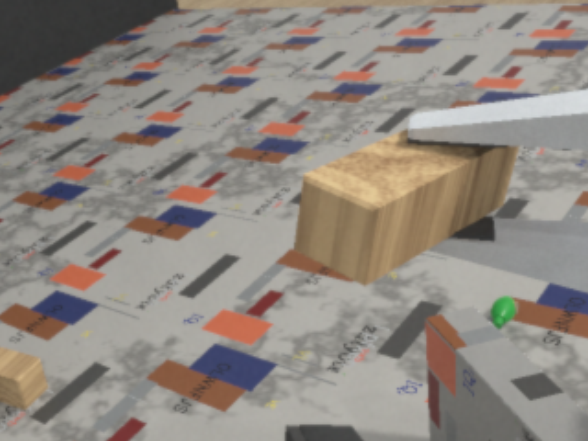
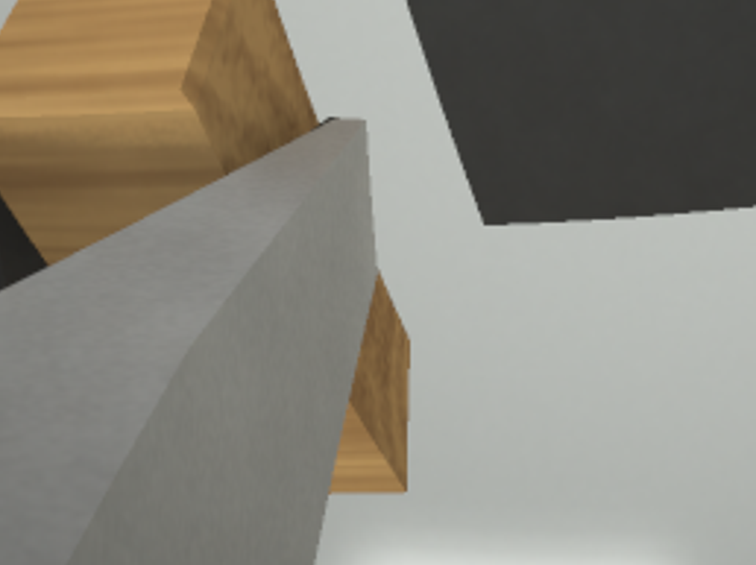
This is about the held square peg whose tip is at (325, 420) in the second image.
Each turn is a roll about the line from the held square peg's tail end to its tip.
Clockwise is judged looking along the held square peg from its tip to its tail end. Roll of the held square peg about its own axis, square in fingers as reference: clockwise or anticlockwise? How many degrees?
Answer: Clockwise, 8 degrees
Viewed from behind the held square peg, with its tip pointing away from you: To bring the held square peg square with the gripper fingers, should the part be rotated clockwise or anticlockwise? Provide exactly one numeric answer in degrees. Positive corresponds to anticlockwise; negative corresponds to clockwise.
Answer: -8
